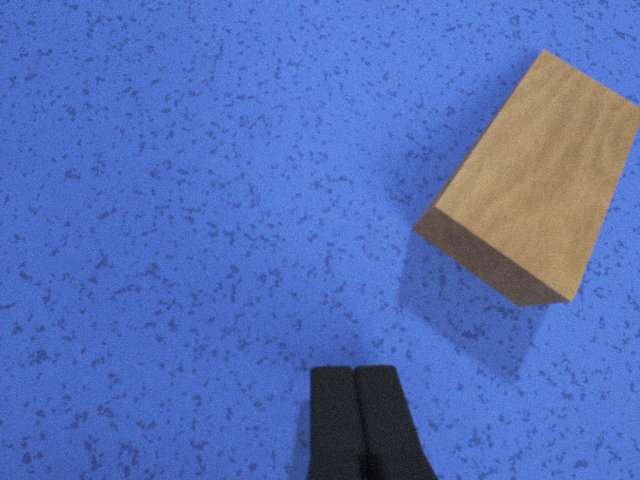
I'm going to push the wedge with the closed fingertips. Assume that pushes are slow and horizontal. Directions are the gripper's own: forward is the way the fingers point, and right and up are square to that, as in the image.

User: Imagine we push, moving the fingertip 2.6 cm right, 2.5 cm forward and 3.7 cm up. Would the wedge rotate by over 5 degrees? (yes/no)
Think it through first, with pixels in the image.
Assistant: The push goes from (352, 381) to (440, 205).
In the image, it goes mostly up.
The center of mass is at (527, 183).
The push's line passes left of the center of mass.
Pushing up, left of the center of mass, turns it clockwise.
Answer: yes
